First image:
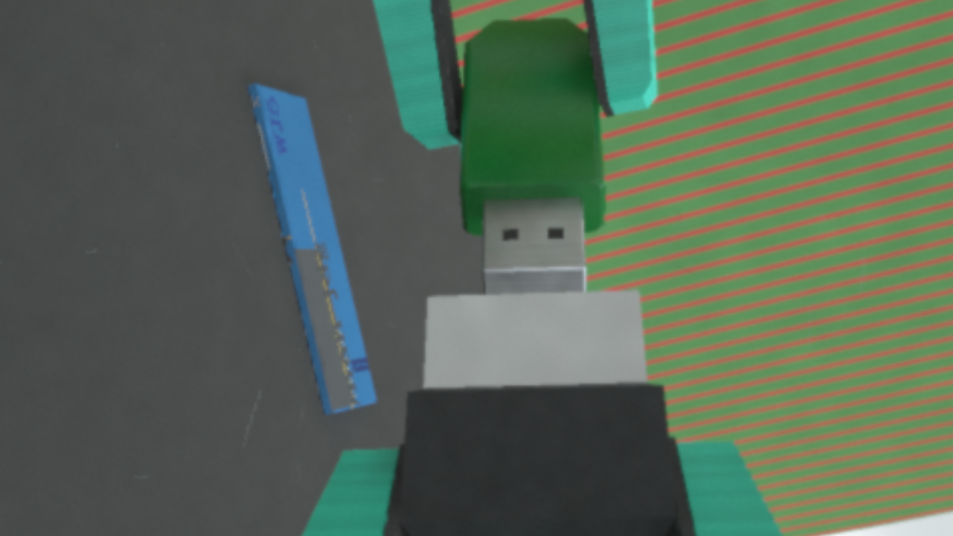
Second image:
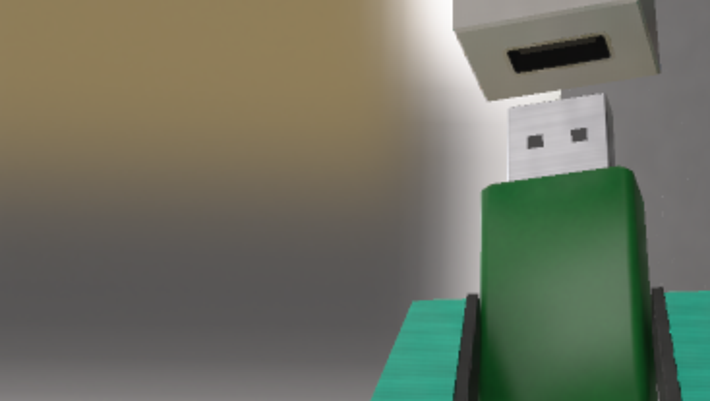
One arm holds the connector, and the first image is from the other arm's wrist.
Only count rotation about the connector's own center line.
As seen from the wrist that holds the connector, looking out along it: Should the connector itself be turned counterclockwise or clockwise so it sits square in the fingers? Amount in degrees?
11.1° clockwise
